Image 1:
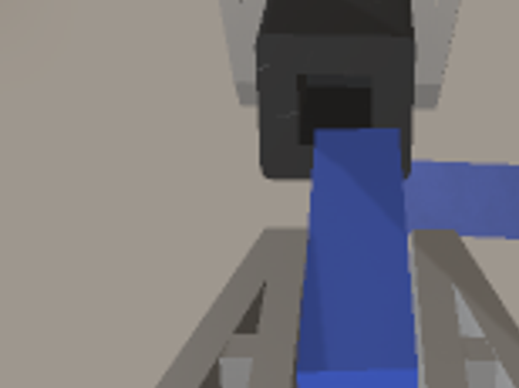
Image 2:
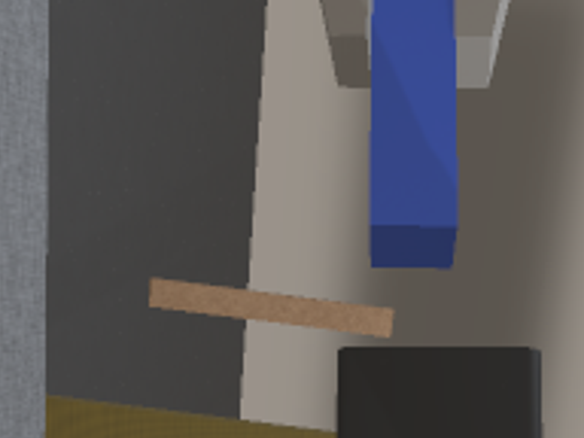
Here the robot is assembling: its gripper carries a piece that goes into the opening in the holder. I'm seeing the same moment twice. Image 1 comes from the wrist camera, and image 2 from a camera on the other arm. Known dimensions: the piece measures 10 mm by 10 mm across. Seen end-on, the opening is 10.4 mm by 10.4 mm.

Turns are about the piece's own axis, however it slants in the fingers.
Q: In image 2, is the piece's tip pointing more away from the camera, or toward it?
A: toward
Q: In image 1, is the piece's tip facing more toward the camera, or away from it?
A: away
